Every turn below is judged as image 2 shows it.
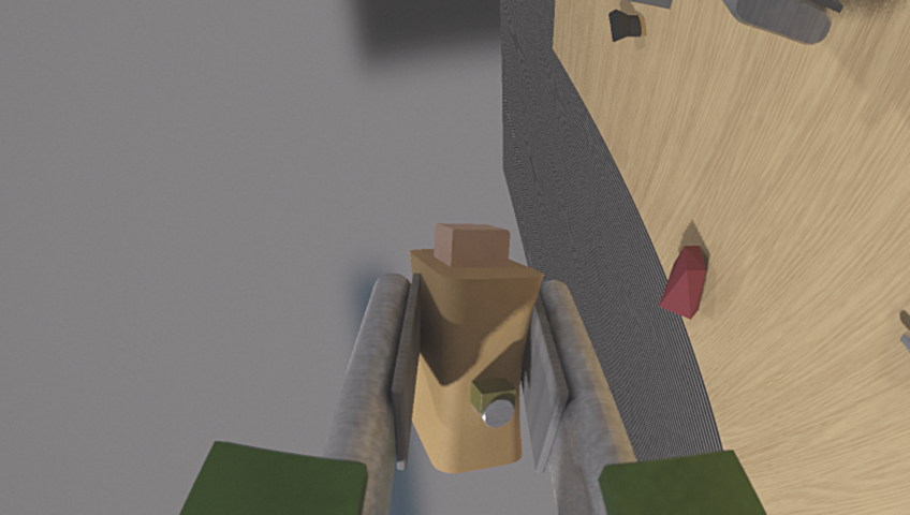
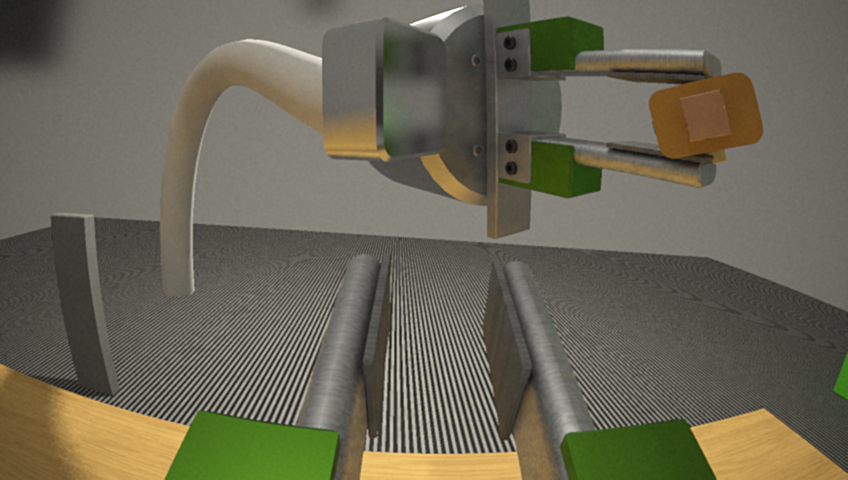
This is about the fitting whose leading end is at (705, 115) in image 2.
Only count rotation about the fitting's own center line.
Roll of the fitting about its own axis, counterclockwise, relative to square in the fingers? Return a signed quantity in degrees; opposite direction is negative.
+18
